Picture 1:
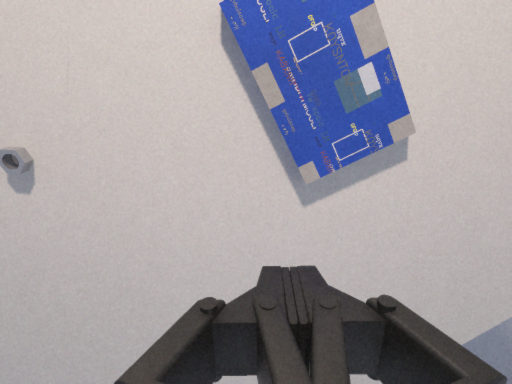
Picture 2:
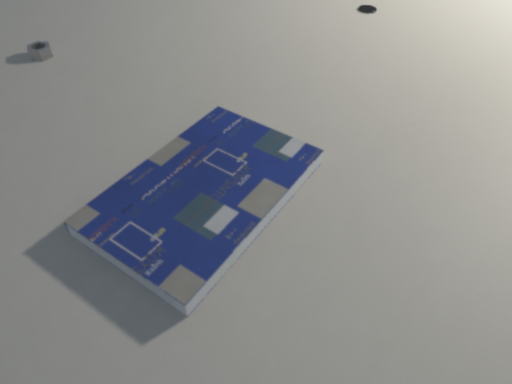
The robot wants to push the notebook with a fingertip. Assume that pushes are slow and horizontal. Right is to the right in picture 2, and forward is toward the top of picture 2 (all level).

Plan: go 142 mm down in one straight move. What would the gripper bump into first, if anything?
Nothing
